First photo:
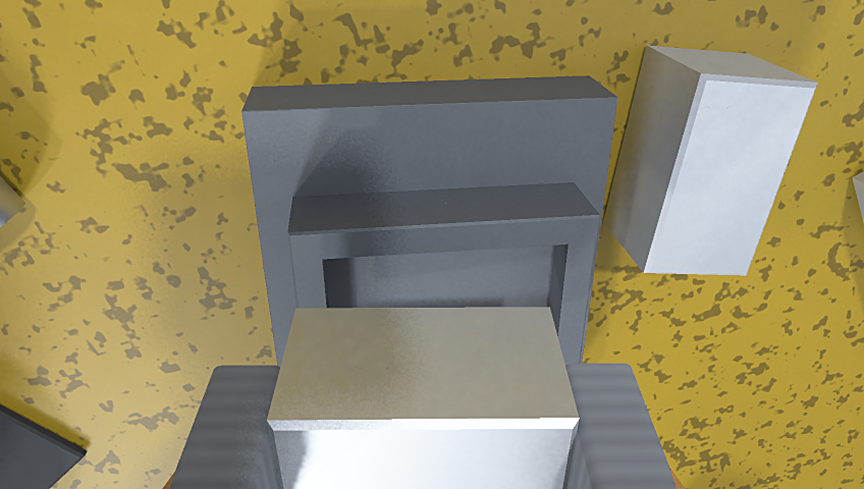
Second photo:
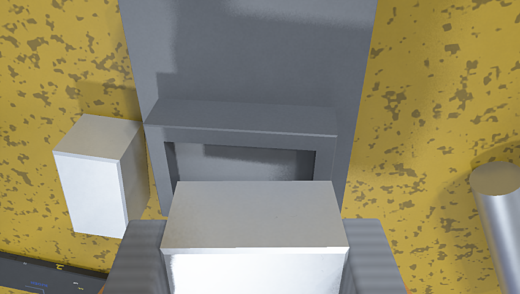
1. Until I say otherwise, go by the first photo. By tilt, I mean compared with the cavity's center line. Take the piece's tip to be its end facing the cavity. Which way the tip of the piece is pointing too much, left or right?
It points too much to the right.

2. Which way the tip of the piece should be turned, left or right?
It should be turned to the left.

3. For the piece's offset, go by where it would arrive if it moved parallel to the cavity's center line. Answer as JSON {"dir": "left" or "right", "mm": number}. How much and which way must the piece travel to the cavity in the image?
{"dir": "right", "mm": 5}

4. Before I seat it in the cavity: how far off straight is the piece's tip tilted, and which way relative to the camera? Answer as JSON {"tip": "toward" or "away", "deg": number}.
{"tip": "toward", "deg": 3}

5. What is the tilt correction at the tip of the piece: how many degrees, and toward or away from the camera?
3° away from the camera
